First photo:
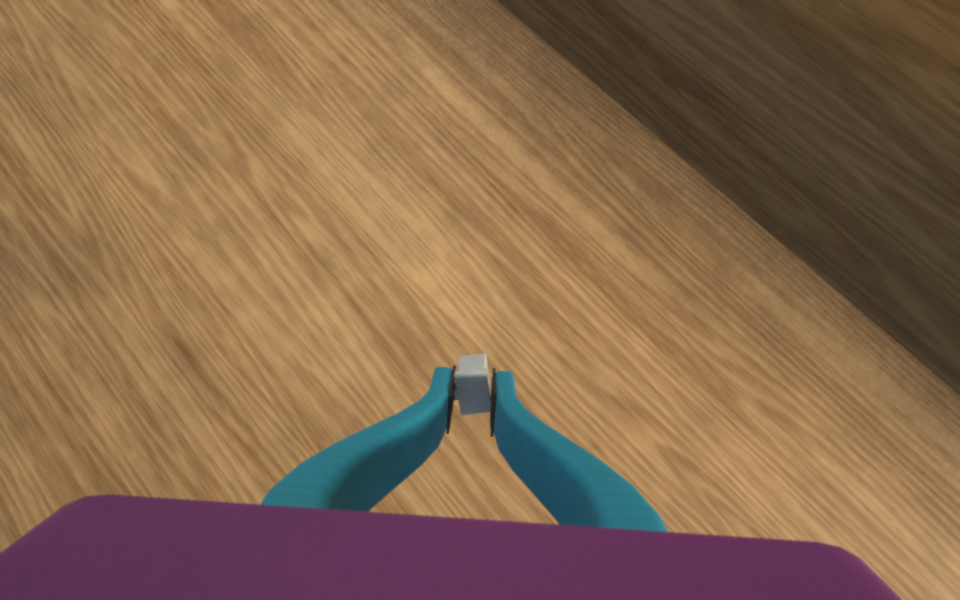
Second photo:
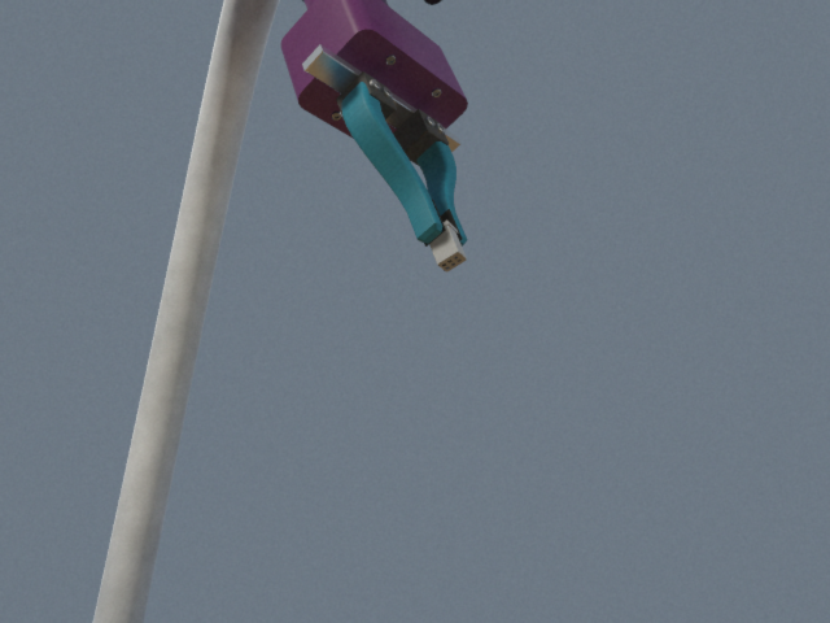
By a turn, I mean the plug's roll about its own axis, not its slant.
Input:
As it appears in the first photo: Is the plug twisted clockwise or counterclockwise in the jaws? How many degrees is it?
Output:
12° counterclockwise
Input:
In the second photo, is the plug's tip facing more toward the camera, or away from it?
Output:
Toward
